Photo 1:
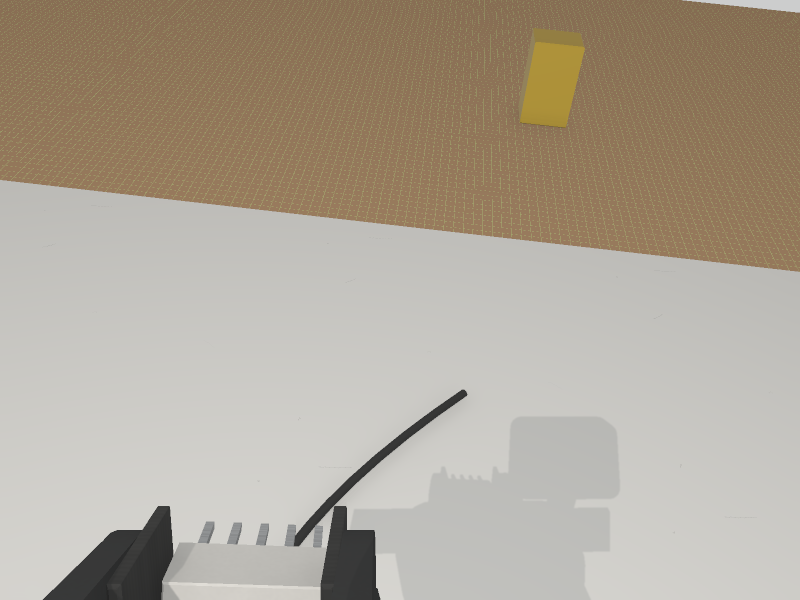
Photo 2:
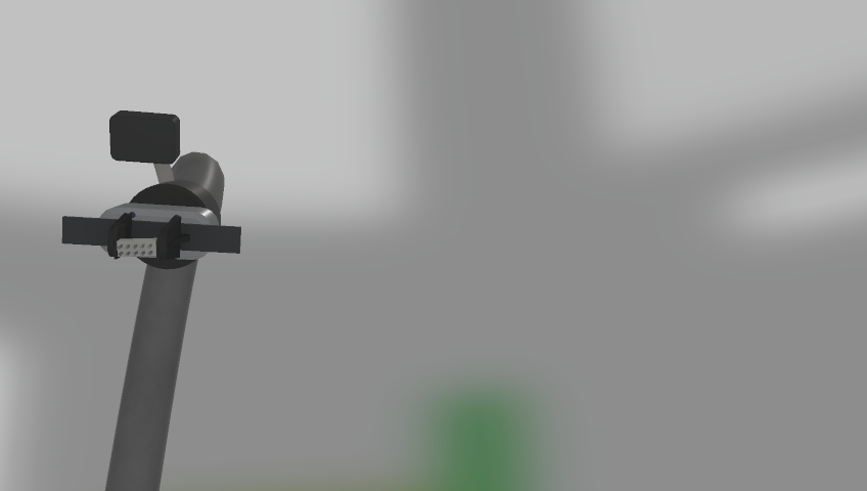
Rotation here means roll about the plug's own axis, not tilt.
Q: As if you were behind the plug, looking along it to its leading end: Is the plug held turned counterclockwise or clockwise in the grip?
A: clockwise
